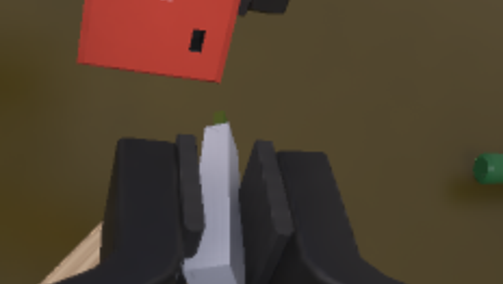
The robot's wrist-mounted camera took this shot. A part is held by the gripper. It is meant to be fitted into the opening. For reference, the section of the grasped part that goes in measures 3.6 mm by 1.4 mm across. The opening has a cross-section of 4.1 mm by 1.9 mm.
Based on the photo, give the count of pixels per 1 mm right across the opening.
6.1
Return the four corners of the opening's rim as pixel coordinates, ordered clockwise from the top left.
[193, 29], [205, 31], [200, 52], [189, 50]
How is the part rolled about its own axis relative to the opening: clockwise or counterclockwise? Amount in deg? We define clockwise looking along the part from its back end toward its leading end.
Can't tell exactly from this view: probably between 5 deg counterclockwise and 33 deg counterclockwise. A closer look or another angle would help.
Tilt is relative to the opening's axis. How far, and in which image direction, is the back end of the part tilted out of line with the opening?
4° to the left
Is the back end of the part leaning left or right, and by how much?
Left, 4°
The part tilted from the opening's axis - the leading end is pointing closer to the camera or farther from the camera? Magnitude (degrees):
Farther, 3 deg
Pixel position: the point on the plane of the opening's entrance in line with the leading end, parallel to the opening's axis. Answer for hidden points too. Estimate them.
[213, 44]
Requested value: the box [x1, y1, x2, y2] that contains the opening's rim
[189, 29, 205, 52]
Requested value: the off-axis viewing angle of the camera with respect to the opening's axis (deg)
31 deg
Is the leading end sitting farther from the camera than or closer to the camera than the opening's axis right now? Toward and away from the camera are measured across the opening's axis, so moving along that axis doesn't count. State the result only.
Farther
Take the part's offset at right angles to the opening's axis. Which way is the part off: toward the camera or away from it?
Away from the camera, 1.0 mm.
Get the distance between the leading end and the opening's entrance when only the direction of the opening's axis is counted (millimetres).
20.6 mm
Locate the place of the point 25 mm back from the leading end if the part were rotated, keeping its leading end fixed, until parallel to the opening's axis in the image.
[235, 256]
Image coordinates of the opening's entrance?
[197, 41]
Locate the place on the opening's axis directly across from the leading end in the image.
[202, 117]
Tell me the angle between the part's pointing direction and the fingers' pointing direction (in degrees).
8 deg
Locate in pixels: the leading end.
[222, 120]
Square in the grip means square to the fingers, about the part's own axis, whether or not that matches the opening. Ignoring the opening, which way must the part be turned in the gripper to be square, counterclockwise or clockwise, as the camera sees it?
It must be turned clockwise in the gripper.
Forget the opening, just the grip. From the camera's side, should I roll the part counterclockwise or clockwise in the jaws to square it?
clockwise
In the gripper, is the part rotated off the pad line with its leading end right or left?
Right
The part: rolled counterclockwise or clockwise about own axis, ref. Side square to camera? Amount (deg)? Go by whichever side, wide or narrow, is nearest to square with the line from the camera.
Unclear from this view: probably between 10 deg counterclockwise and 38 deg counterclockwise. I'd look again from closer, or from another side.
